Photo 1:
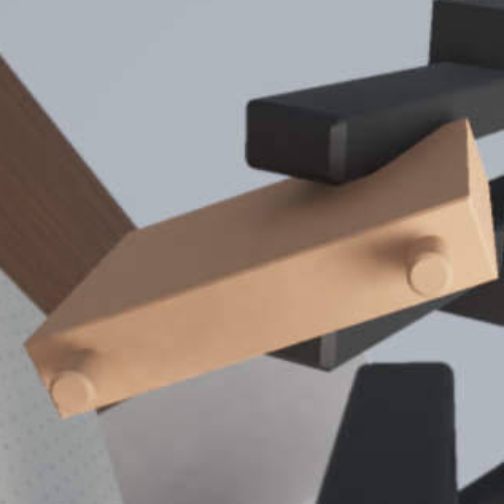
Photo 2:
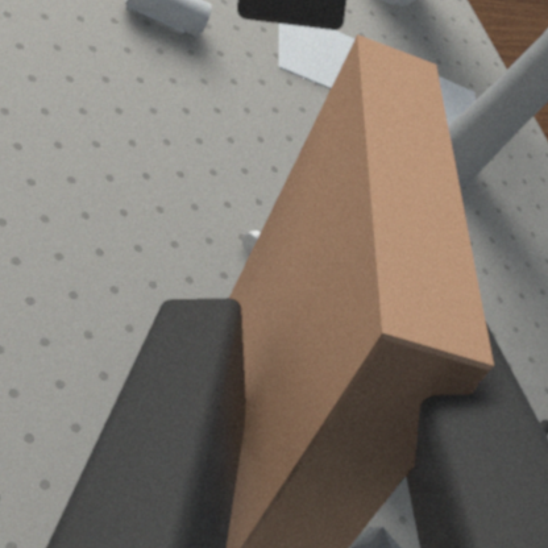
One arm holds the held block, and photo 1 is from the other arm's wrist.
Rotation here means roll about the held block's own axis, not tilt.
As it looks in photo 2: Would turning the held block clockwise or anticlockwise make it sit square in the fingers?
Anticlockwise
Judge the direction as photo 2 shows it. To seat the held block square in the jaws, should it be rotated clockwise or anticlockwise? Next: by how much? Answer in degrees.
24° anticlockwise
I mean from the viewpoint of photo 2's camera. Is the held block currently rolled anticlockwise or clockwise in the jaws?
Clockwise
